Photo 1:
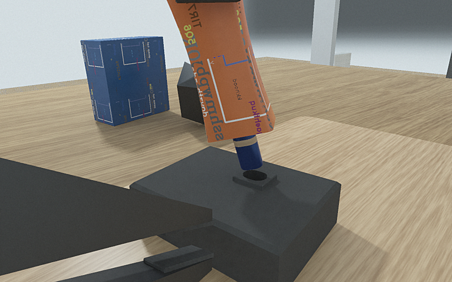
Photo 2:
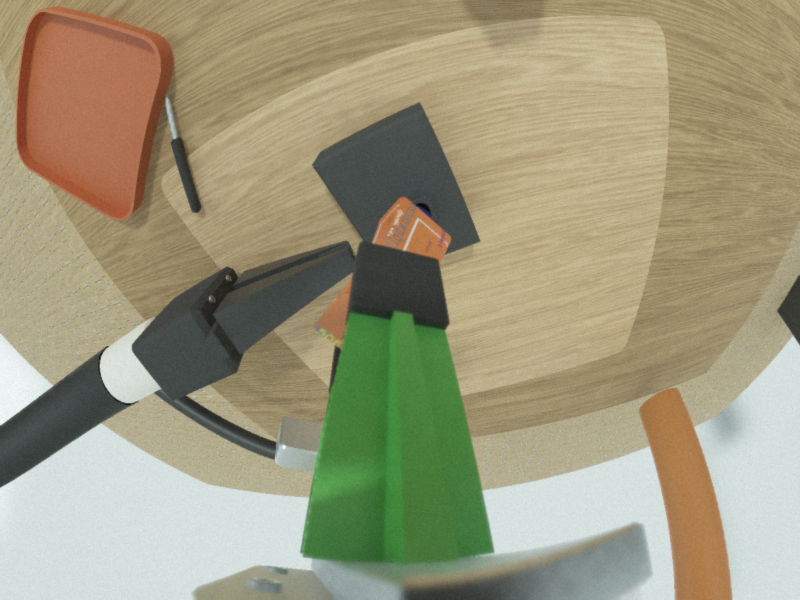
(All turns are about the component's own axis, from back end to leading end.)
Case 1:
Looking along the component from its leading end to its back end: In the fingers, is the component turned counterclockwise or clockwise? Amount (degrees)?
Counterclockwise, 21 deg

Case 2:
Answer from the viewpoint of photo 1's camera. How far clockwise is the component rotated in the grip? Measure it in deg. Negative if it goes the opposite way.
21

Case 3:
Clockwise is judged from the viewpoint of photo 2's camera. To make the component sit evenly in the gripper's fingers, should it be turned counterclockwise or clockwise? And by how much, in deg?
Counterclockwise, 21 deg
